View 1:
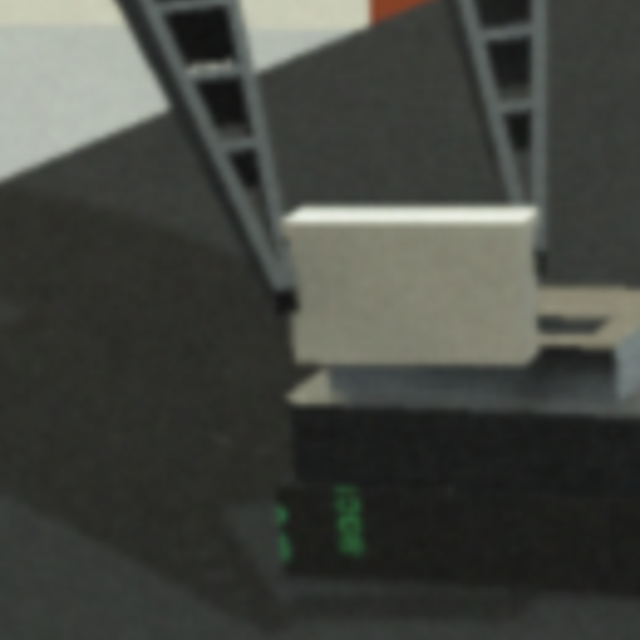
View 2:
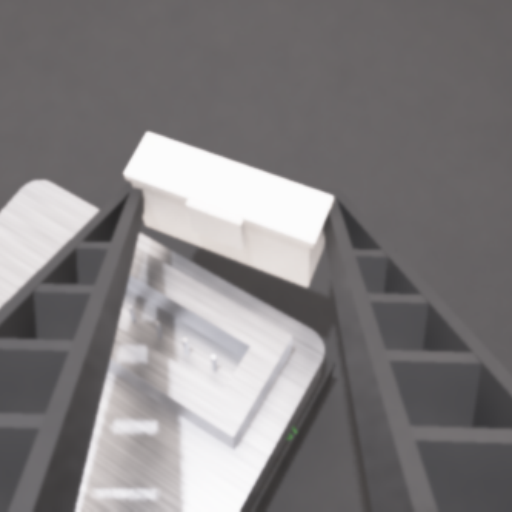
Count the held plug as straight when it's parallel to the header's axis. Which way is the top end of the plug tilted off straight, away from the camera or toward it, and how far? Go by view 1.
Away from the camera, 3.4 degrees
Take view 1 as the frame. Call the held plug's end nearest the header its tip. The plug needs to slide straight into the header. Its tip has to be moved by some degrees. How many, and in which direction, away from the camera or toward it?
3.4 degrees, away from the camera.
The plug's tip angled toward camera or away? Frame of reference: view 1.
toward
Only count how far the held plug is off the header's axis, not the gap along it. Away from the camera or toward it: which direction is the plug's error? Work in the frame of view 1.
Toward the camera.
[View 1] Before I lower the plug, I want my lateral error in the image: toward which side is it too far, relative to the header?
The left.
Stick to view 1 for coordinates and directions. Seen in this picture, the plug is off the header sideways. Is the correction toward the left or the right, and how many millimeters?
Toward the right, 11 mm
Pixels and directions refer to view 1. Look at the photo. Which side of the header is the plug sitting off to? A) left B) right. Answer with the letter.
A
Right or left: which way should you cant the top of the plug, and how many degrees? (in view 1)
Left, 1.7 degrees
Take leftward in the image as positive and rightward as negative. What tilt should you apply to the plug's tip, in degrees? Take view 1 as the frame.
-1.7°
